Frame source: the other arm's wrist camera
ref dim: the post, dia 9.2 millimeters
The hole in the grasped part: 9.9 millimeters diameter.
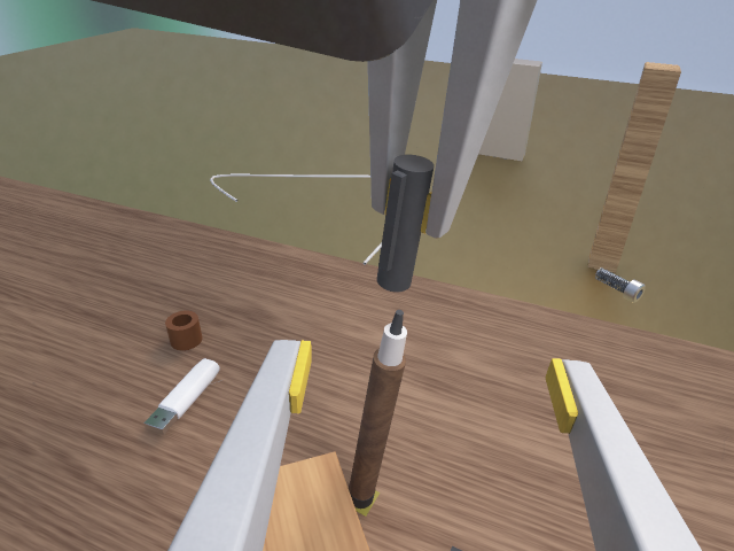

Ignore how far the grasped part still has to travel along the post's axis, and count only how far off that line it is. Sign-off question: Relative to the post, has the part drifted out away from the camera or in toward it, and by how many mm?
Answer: Out away from the camera, 4.7 mm
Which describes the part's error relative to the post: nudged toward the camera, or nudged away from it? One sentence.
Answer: It's nudged away from the camera.
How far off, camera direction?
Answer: 4.7 mm too far from the camera.
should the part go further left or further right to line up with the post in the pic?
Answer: further right
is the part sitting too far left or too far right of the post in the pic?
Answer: too far left
